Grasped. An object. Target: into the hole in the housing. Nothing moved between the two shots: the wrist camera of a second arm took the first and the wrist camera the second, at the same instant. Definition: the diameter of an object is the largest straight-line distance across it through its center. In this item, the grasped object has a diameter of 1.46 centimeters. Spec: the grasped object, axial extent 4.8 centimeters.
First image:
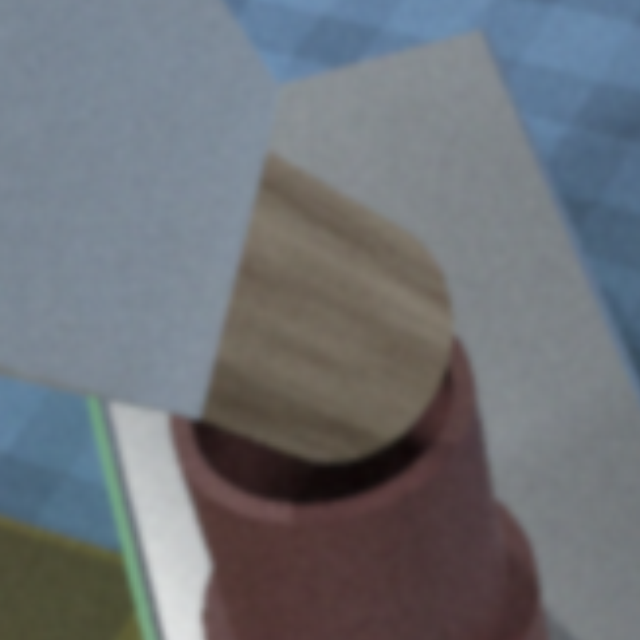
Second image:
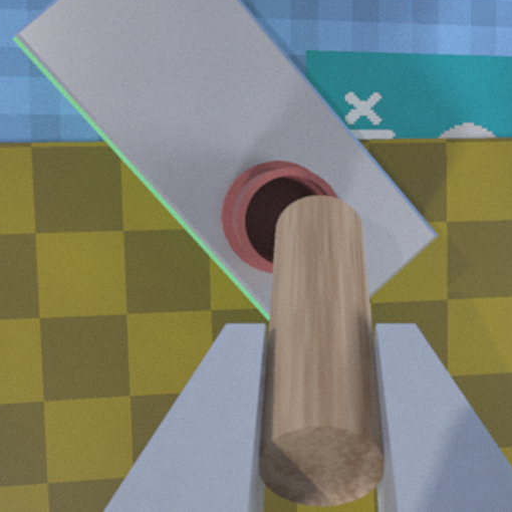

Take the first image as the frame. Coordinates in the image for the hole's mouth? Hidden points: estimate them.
(321, 400)
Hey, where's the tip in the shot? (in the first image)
(341, 337)
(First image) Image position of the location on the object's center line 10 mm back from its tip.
(252, 295)
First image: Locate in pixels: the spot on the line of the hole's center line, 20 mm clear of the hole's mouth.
(263, 165)
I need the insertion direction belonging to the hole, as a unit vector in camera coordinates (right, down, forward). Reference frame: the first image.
[0.12, 0.63, 0.77]
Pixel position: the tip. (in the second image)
(319, 232)
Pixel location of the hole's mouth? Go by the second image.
(290, 221)
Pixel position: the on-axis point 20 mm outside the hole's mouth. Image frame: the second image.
(307, 227)
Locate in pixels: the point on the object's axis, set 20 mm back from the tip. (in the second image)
(320, 310)
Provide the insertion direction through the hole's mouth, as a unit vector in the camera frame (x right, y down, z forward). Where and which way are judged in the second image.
[-0.16, -0.07, 0.99]
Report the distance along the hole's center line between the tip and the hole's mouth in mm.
8.7 mm
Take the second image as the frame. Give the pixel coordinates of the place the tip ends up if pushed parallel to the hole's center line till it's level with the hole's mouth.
(311, 229)
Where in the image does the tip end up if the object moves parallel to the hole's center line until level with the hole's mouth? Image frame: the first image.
(363, 434)
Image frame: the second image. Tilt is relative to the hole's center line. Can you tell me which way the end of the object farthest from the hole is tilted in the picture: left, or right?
Left
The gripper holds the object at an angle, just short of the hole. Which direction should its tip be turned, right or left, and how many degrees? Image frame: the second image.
Left, 8 degrees
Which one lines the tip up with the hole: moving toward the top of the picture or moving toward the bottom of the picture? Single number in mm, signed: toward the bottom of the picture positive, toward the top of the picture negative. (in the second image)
-1.5
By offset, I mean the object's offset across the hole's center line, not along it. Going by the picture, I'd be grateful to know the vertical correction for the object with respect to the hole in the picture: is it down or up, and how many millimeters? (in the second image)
Up, 1.5 mm
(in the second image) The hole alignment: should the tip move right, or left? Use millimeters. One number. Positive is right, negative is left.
-3.7
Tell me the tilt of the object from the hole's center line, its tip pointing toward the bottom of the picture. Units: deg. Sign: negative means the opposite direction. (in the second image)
-32
